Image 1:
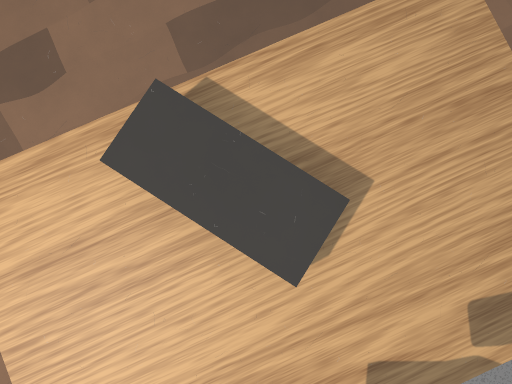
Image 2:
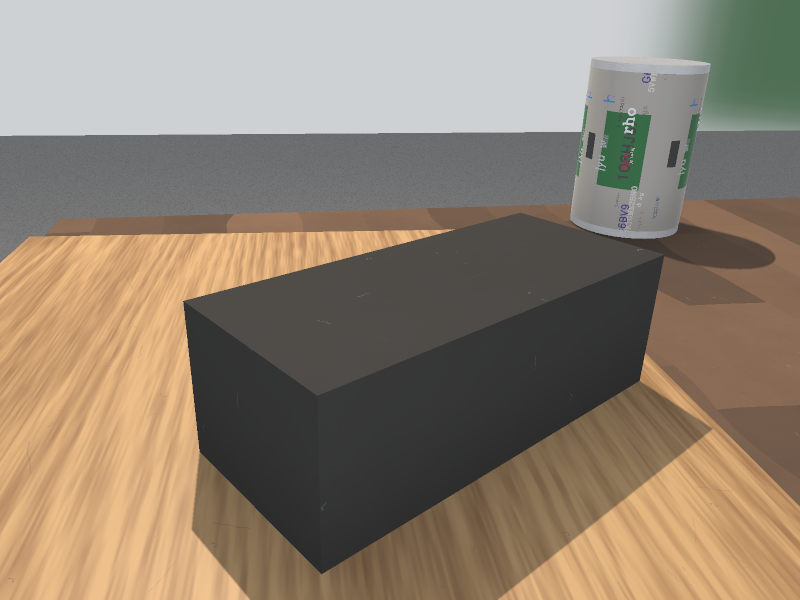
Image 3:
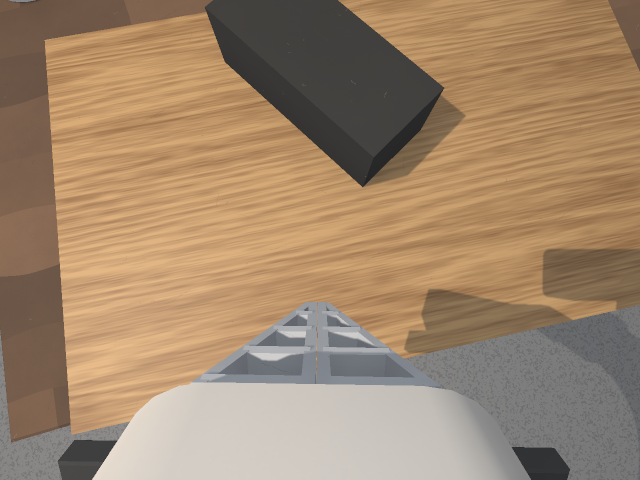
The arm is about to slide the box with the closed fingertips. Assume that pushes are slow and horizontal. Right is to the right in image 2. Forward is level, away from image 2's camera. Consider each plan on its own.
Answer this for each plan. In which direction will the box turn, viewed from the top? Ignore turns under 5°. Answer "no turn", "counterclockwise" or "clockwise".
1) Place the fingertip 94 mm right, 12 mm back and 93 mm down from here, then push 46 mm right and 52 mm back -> counterclockwise
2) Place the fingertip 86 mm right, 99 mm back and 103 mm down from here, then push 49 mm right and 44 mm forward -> no turn
